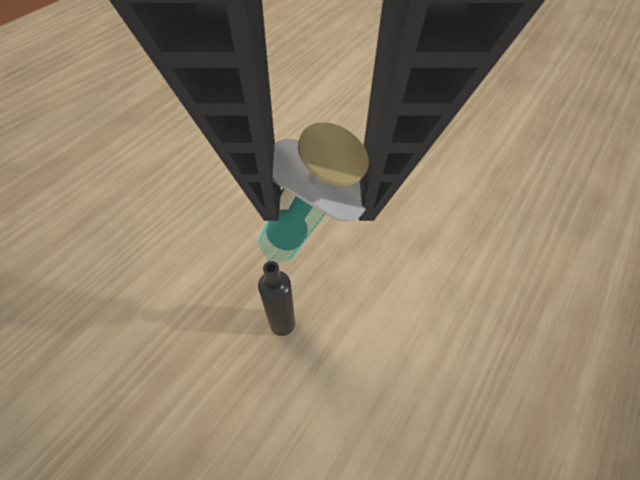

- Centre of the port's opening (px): [270, 267]
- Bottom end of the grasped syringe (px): [269, 258]
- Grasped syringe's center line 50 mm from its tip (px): [296, 213]
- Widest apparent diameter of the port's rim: 10 px
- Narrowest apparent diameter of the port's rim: 9 px
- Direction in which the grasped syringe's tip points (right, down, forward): [-0.33, 0.43, 0.84]
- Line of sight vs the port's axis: 28°
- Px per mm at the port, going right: 1.8
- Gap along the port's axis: 0.0043 m
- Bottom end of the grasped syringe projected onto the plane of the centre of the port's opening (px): [269, 262]

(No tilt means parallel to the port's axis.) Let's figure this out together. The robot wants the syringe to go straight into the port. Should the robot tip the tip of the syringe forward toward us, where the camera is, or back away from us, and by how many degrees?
Forward toward us, 10 degrees.

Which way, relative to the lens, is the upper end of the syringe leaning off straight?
Toward the lens

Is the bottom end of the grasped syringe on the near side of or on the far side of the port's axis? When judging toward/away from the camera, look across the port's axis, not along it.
Far side

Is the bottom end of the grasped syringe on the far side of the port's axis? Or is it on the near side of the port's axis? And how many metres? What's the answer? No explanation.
Far side, 0.0034 m

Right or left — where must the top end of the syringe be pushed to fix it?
It must be pushed to the left.

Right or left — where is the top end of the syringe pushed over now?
It is pushed over to the right.
